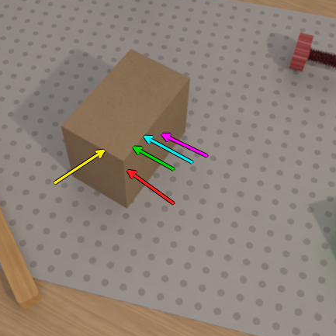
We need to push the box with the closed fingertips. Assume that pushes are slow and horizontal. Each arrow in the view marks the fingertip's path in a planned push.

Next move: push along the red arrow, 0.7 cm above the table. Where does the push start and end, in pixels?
From (173, 203) to (128, 171)

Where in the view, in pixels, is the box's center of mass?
(128, 129)

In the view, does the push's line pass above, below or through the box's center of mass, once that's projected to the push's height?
Below it

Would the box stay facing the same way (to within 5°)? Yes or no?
No
